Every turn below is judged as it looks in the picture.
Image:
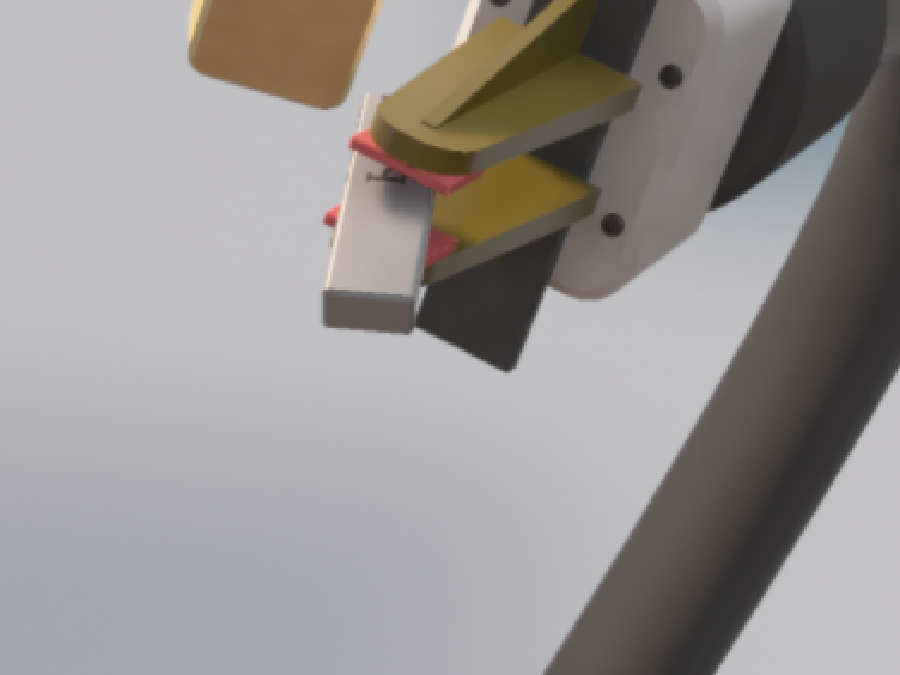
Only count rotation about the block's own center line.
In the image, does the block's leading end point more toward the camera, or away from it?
Toward
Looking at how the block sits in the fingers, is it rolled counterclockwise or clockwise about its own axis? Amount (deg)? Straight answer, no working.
Counterclockwise, 16°
